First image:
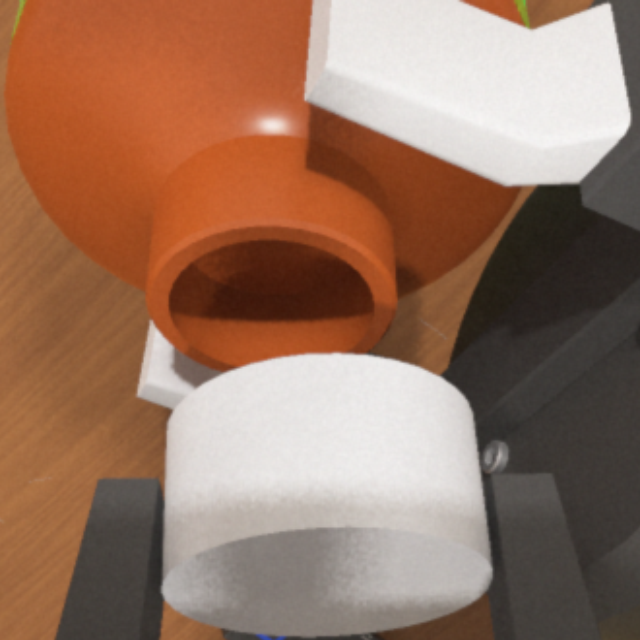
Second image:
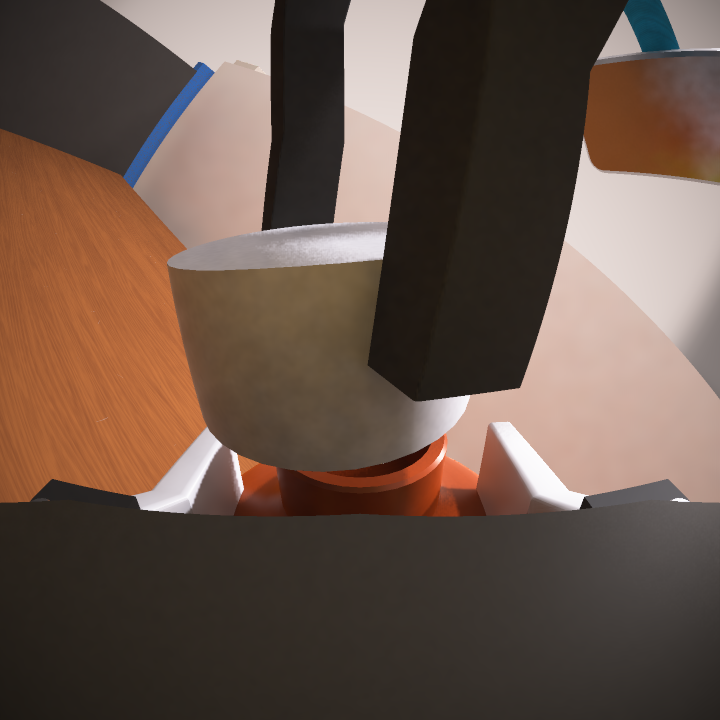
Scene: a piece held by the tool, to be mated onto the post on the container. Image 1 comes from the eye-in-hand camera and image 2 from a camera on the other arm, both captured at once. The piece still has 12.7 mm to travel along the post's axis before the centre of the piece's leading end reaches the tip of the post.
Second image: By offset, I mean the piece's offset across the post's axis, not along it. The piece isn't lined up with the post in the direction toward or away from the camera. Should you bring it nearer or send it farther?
Farther
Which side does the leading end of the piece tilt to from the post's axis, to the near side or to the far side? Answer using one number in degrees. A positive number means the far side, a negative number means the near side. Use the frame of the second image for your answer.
3
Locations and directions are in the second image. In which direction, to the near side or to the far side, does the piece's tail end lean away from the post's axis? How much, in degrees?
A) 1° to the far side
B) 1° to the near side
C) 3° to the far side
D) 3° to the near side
D
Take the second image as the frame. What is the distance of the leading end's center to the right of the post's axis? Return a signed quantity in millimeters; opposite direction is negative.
-3.6
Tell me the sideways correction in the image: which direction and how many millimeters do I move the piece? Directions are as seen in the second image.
Right, 3.6 mm
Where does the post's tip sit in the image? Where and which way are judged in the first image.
(271, 311)
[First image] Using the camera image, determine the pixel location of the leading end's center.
(320, 434)
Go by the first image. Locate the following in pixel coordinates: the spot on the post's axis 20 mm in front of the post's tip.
(268, 463)
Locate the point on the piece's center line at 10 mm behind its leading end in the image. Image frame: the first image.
(324, 516)
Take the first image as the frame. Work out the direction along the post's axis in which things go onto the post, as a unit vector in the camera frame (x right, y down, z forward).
[0.00, -0.86, 0.50]
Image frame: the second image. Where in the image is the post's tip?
(359, 430)
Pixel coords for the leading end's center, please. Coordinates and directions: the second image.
(334, 381)
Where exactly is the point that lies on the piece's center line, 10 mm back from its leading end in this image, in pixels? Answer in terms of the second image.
(328, 306)
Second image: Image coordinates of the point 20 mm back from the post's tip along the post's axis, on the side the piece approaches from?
(359, 310)
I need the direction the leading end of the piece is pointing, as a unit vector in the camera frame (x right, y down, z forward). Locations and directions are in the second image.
[0.04, 0.90, 0.44]
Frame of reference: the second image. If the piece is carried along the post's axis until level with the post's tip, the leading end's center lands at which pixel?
(337, 459)
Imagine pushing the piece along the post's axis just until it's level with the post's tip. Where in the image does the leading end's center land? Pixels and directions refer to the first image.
(319, 344)
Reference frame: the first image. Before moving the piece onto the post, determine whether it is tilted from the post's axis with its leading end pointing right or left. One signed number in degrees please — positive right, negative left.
-2
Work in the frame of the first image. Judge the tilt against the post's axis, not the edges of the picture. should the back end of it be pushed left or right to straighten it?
left
